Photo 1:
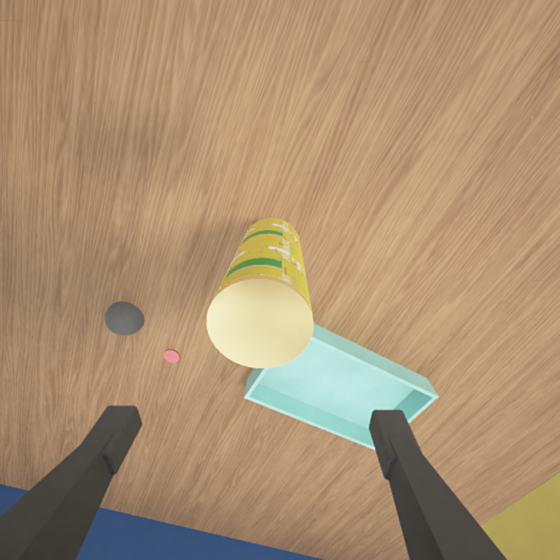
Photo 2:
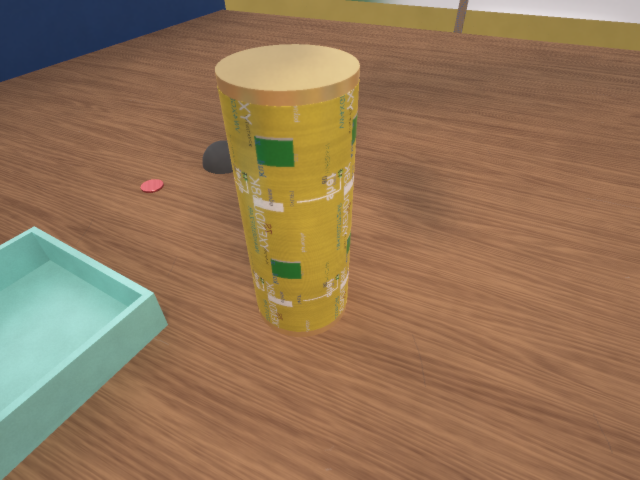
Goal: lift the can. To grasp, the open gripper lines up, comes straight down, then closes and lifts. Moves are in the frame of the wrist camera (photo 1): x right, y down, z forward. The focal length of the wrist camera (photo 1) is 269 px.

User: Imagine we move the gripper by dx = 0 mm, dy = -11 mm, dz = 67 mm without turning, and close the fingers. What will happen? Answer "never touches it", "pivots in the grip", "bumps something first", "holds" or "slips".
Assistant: slips

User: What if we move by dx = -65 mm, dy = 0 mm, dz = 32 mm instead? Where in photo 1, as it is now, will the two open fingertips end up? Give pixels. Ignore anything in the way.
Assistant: (39, 381) and (209, 383)

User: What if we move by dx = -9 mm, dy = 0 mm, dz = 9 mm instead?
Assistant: (131, 403) and (339, 406)
